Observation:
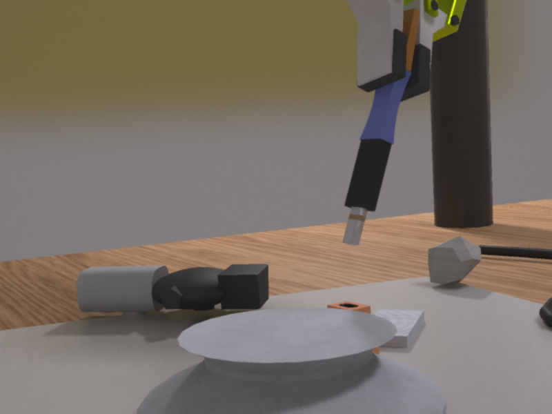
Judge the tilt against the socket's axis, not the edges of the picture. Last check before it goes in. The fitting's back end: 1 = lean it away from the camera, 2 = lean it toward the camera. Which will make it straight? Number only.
2

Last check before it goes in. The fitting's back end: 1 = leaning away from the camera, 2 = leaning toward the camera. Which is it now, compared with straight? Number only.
1

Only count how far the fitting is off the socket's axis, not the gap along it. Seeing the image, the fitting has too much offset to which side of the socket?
The right

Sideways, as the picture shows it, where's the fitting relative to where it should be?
Too far right

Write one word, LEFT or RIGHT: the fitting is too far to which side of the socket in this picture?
RIGHT

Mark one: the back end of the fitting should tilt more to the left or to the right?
left
